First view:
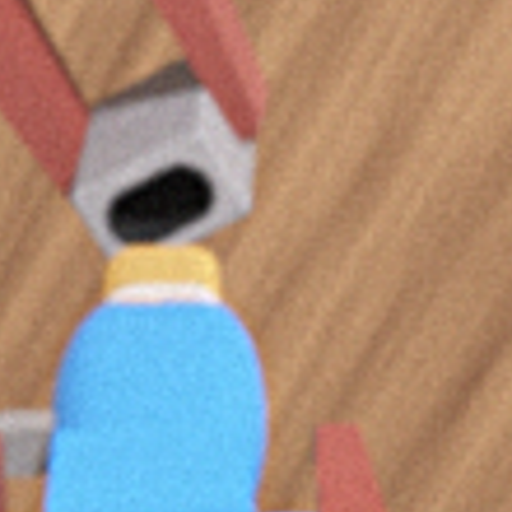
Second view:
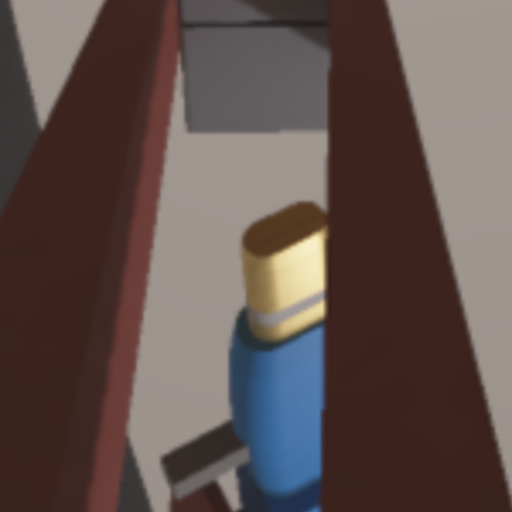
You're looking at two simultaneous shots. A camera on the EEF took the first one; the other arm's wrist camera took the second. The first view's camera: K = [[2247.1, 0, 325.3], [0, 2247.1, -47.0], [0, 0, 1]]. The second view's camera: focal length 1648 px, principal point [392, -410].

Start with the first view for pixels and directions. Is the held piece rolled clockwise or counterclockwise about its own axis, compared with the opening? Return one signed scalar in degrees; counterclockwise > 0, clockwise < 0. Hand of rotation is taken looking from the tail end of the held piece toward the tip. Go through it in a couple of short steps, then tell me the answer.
Across its tip, its midline runs from [108, 274] to [215, 270]
Matched to the opening, that would run from [116, 297] to [208, 247]
So it's rolled about 29° clockwise
Final answer: -29
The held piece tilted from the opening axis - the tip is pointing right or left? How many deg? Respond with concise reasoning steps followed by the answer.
Tip at [162, 272]
30 mm back along its center line: [156, 455]
If it were straight, that would be at [136, 458]
The difference has a component of 19.8 px right
At about 14.22 px/mm, that's 19.8 / 14.22 = 1.4 mm
Its tail end leans asin(1.4 / 30) = 3° that way, so its tip points left
Final answer: left, 3°
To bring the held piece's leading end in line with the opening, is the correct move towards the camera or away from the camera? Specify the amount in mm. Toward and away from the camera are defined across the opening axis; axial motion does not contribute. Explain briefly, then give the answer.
The first view: tip at [162, 272], opening at [160, 206]
The second view: tip at [284, 228], opening at [261, 98]
Let g be the gap along the axis, d the offset away from the first view's camera, and s the offset to the right in the first view
s ≈ 1.0 mm
In the first view it looks 5.4 mm out along the axis: 0.41 g + 0.91 d - 0.01 s = 5.4
In the second view it looks 12.7 mm out along the axis: 0.72 g - 0.58 d - 0.39 s = 12.7
Solving: g = 16.9 mm, d = -1.6 mm
Final answer: away, 1.6 mm
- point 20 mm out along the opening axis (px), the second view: [267, 244]
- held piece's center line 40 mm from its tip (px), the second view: [308, 476]
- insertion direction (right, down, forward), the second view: [0.01, -0.89, -0.46]
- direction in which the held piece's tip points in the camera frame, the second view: [-0.04, -0.88, -0.47]
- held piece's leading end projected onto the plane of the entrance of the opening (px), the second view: [280, 103]
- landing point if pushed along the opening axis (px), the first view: [173, 190]
